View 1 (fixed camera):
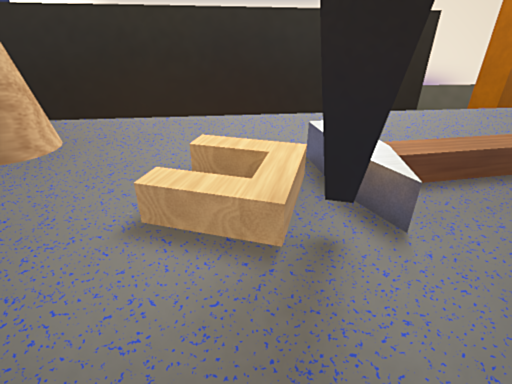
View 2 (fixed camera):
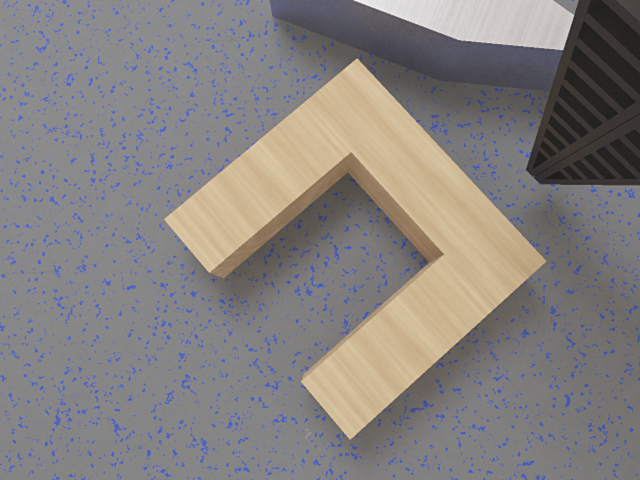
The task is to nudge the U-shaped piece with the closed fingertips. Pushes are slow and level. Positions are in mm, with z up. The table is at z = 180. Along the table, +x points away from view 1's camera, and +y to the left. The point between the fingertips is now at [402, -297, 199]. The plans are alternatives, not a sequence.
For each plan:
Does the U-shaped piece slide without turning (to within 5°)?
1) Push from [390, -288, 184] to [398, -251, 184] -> No.
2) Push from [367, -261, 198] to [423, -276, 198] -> No.
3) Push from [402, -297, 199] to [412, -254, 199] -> No.
